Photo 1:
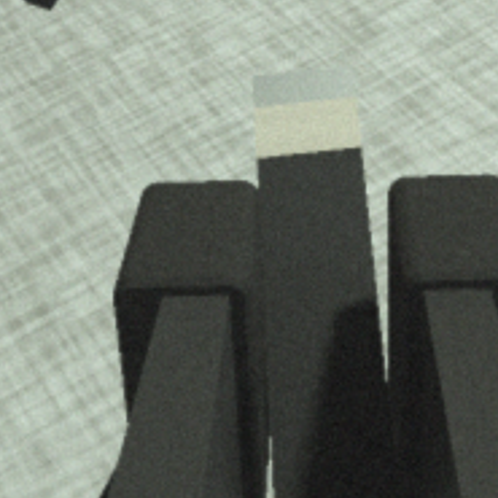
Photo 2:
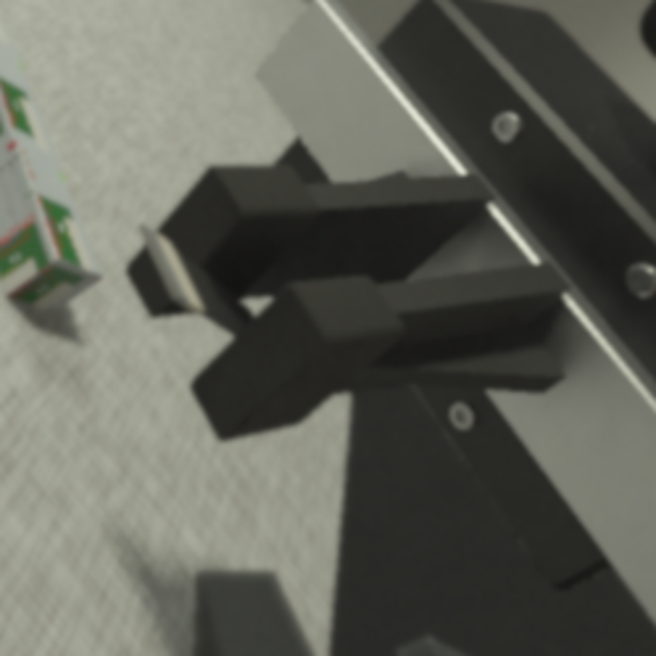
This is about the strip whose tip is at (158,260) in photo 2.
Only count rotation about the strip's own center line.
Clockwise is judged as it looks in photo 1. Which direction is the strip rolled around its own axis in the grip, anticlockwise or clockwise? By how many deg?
anticlockwise, 4.1 degrees
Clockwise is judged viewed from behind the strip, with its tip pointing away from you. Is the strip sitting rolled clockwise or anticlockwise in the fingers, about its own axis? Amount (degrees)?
anticlockwise, 4.1 degrees
